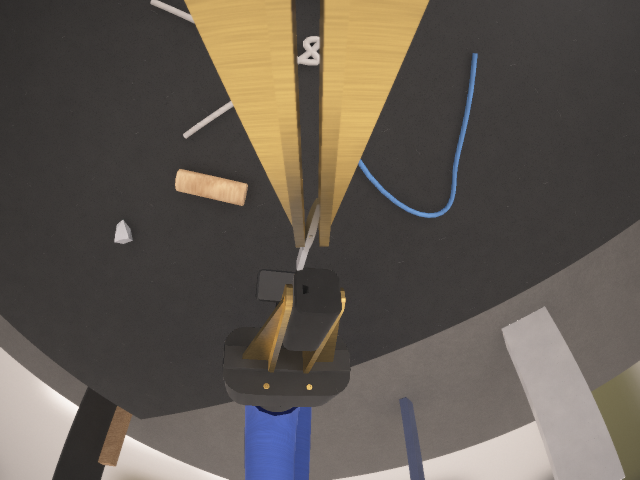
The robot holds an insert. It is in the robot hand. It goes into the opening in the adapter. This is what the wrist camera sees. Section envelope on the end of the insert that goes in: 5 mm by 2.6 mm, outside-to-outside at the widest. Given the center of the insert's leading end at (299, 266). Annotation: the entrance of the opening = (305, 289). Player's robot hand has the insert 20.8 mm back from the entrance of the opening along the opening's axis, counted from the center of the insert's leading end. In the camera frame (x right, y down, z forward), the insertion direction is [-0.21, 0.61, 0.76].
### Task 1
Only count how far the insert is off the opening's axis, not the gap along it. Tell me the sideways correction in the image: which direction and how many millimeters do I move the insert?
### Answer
Right, 5.9 mm

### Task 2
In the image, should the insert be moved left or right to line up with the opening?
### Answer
Right

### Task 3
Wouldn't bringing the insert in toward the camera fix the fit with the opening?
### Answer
No

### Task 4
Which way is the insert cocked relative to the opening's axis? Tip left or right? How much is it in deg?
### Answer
0 degrees
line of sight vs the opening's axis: 31 degrees
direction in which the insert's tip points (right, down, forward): [-0.21, 0.61, 0.76]
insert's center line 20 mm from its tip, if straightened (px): (308, 237)
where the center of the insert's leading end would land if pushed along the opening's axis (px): (292, 290)
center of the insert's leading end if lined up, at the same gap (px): (314, 265)
